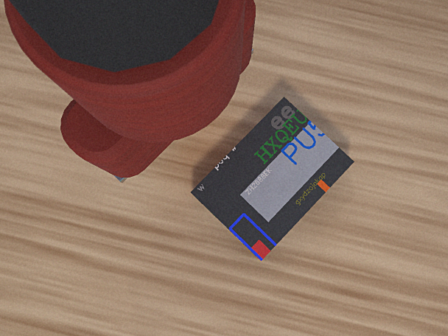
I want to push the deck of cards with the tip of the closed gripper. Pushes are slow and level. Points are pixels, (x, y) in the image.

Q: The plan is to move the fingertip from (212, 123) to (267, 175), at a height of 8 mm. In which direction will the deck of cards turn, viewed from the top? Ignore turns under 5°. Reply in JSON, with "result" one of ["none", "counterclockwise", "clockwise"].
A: {"result": "none"}
